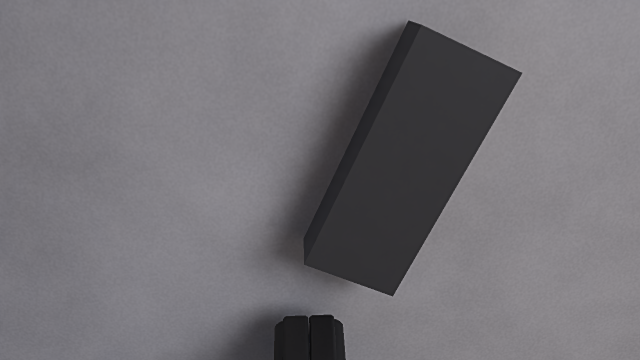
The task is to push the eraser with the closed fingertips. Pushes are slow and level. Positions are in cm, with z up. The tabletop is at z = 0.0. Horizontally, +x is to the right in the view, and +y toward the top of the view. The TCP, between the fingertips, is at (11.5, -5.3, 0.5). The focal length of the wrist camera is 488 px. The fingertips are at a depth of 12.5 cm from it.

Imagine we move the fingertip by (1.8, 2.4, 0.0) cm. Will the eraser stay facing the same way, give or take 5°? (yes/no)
no
